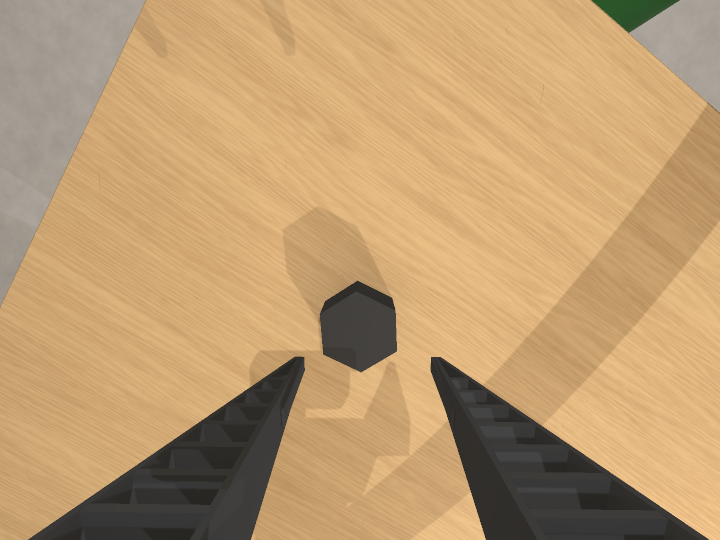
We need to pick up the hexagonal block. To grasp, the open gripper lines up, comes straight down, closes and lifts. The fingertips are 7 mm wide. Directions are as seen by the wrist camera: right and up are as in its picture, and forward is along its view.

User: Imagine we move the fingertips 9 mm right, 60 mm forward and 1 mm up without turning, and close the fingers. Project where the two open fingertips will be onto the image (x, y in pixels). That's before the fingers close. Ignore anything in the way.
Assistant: (335, 334) and (424, 334)

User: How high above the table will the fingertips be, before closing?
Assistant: 15 mm

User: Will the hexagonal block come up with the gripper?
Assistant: No

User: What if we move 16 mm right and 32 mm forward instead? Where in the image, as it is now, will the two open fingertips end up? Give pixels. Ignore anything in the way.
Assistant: (343, 346) and (447, 346)

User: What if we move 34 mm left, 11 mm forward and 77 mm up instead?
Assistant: (238, 196) and (354, 195)

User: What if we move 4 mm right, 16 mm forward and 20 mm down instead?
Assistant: (318, 394) and (432, 394)
